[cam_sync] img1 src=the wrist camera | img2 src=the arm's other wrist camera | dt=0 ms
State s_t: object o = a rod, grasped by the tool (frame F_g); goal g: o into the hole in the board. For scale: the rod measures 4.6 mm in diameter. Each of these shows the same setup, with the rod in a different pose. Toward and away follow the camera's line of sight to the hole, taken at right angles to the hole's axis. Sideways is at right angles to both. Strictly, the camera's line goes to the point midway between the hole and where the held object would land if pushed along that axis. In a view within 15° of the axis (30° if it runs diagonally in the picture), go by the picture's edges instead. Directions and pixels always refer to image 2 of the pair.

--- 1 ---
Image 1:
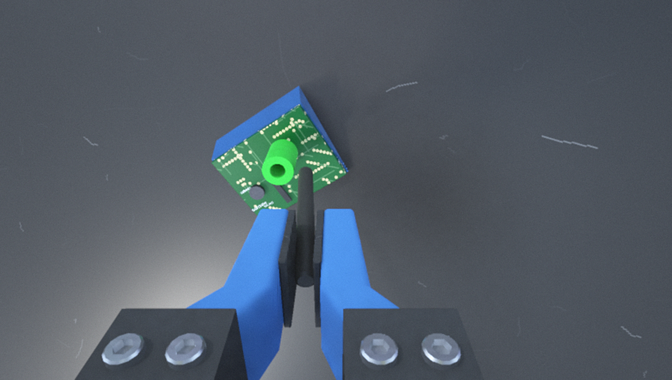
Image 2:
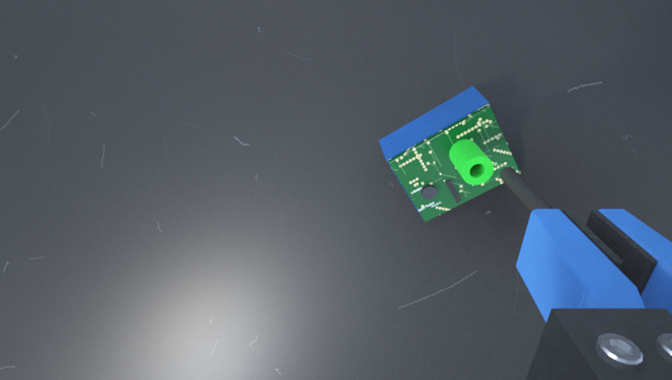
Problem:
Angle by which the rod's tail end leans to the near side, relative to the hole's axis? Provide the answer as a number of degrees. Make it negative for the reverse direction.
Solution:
-5
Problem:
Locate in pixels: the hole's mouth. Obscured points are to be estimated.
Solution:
(477,171)
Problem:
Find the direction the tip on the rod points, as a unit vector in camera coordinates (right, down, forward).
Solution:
[-0.07, -0.51, 0.86]

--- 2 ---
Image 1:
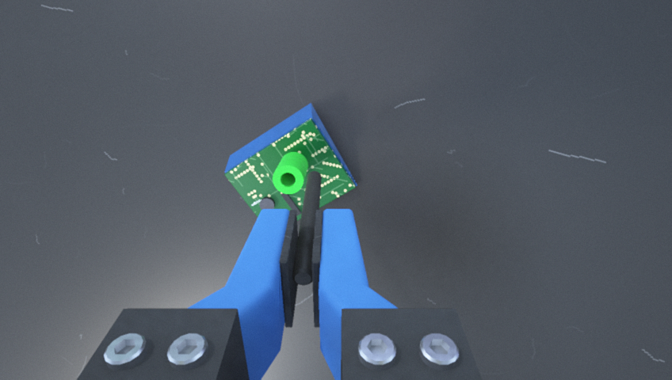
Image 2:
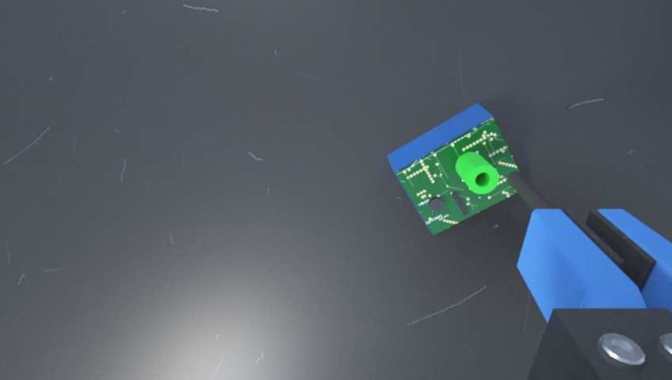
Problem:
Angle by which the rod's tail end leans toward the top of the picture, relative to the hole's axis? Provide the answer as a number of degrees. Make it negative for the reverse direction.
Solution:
-6
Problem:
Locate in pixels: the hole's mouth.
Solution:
(483,179)
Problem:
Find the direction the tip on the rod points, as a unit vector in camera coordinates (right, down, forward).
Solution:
[0.00, -0.47, 0.88]

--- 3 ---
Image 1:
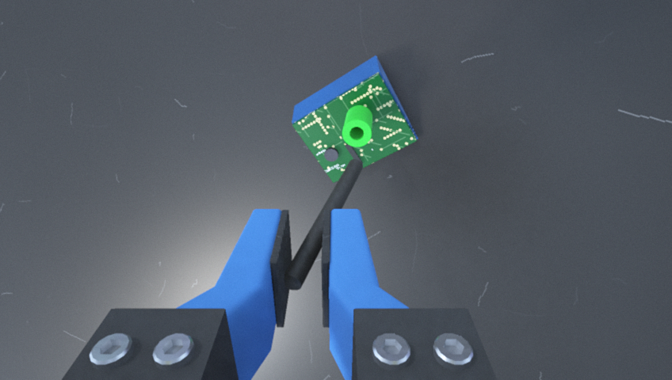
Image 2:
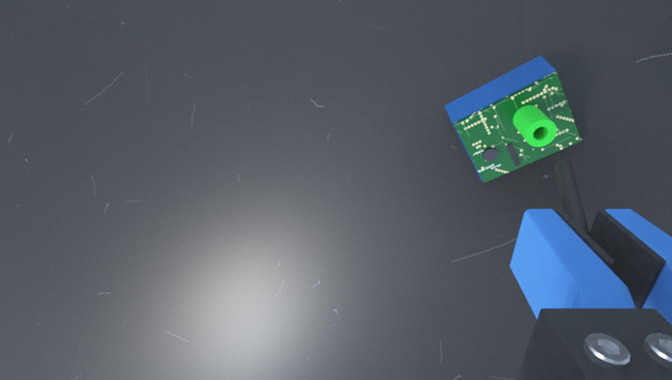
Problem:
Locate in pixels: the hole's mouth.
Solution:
(541,133)
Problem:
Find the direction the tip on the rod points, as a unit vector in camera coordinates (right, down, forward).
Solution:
[0.33, -0.58, 0.74]

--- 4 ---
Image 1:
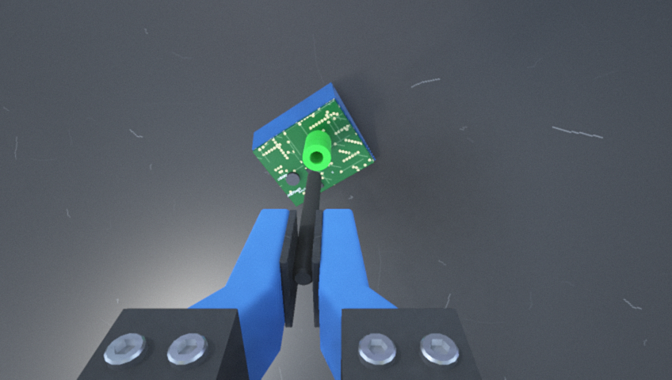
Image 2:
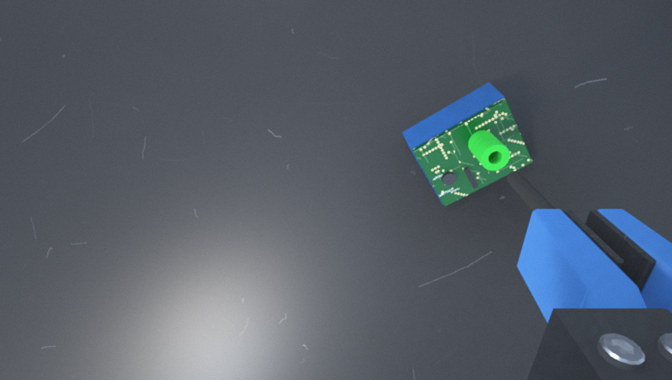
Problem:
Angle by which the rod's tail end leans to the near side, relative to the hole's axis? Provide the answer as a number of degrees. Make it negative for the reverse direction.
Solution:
0
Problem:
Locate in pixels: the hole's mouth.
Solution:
(495,157)
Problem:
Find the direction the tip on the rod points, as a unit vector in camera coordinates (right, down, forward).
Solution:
[0.00, -0.47, 0.88]

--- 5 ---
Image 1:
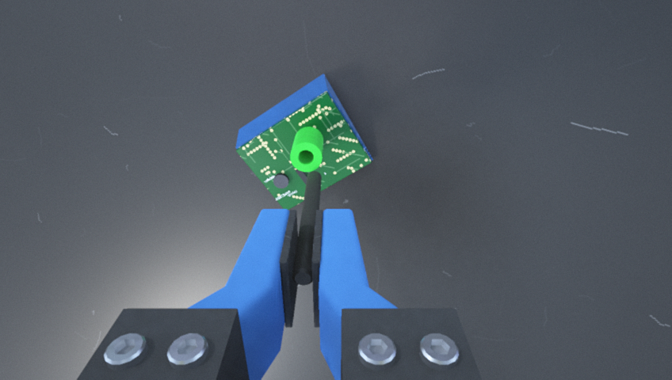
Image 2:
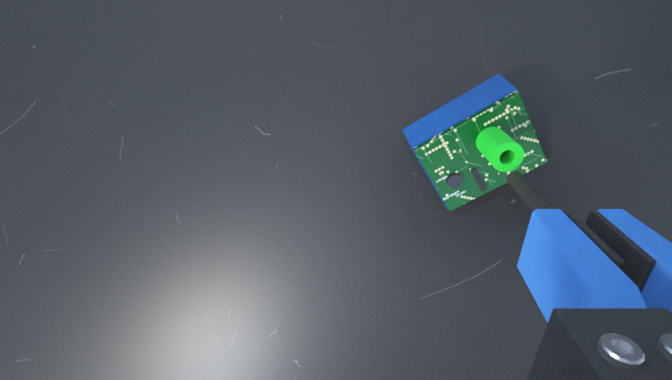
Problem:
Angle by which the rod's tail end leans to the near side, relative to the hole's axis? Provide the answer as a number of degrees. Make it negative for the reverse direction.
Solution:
0
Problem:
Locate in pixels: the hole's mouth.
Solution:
(507,157)
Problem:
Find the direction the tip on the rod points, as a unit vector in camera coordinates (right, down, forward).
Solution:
[0.00, -0.47, 0.88]
